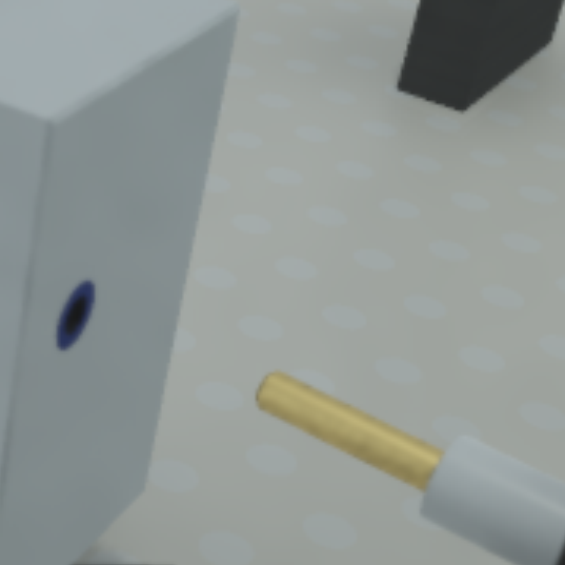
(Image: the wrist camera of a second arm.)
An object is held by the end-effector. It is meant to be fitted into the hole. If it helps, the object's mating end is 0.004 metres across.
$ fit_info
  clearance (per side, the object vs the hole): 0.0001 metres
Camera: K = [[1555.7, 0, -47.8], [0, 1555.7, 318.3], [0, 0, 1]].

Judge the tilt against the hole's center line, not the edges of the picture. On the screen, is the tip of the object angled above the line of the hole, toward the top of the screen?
Yes
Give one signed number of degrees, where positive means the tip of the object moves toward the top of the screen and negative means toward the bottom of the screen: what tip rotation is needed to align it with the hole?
-4
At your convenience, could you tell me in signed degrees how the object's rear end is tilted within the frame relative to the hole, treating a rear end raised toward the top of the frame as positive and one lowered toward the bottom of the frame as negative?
-4°
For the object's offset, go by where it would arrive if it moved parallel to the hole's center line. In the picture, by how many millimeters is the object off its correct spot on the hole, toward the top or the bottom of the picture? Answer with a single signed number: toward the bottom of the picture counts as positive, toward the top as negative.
-0.6 mm
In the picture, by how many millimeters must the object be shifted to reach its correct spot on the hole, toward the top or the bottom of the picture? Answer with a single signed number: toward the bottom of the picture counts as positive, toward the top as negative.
+0.6 mm
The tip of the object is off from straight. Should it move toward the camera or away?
toward
